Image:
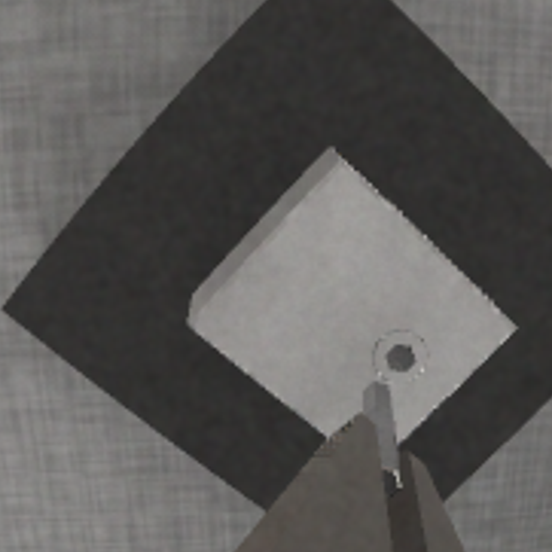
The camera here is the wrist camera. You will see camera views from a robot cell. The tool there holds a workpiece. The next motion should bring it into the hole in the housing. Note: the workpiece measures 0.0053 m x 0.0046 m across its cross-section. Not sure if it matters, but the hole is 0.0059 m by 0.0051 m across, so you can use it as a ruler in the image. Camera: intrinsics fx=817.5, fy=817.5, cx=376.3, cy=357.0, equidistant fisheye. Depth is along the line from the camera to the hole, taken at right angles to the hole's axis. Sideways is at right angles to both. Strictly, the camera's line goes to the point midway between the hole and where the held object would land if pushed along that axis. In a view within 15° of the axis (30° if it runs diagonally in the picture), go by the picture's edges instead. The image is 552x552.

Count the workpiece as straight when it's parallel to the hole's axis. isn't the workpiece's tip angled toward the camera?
no
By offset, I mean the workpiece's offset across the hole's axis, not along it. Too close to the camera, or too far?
Too far.
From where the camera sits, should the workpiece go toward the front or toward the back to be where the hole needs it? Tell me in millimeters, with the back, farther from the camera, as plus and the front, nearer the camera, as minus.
-2.8 mm
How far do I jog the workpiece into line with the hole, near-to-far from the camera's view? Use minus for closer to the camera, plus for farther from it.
-2.8 mm
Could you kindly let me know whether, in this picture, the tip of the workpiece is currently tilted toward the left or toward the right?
The tip is tilted toward the right.
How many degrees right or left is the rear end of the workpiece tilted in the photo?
5° left.
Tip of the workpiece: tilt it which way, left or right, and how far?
5° to the left
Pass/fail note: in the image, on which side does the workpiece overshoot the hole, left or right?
Left
